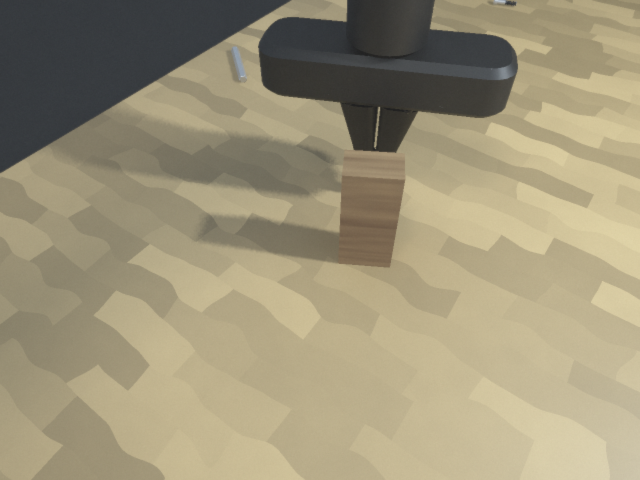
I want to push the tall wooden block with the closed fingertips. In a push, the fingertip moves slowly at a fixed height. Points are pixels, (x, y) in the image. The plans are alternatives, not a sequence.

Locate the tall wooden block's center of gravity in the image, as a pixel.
(368, 212)

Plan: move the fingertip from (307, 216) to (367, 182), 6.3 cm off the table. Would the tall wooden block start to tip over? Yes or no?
Yes

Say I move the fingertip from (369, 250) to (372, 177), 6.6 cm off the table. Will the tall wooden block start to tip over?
Yes.
